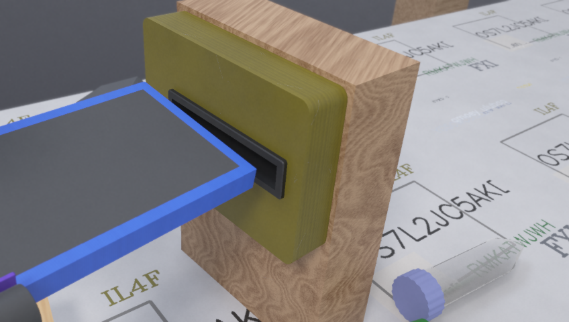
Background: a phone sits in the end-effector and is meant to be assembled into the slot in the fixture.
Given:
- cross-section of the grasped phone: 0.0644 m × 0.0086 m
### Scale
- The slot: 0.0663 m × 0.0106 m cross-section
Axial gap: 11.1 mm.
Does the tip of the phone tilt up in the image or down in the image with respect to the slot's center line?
Up
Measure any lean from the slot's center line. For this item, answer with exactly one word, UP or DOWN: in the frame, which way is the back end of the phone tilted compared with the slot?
DOWN
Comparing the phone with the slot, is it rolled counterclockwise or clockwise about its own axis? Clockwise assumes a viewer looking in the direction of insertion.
Clockwise
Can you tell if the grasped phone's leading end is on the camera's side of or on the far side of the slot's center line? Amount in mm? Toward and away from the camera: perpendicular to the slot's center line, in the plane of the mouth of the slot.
Camera's side, 5.5 mm
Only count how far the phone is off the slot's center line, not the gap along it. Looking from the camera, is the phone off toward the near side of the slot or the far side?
Near side
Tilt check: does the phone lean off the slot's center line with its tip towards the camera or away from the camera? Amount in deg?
Away, 3.2°
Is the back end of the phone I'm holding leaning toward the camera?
Yes.
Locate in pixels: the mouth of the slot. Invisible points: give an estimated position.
(219,141)
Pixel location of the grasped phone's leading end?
(197,130)
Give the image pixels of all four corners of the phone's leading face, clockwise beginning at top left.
(148,84), (256,168), (253,182), (147,97)
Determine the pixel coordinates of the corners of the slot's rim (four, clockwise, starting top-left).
(171,98), (277,166), (274,190), (172,120)
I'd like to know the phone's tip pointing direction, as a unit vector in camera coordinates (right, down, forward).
[0.67, -0.35, 0.65]
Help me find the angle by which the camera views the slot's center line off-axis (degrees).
57.3°
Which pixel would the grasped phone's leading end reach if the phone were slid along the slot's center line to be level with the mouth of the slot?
(221,122)
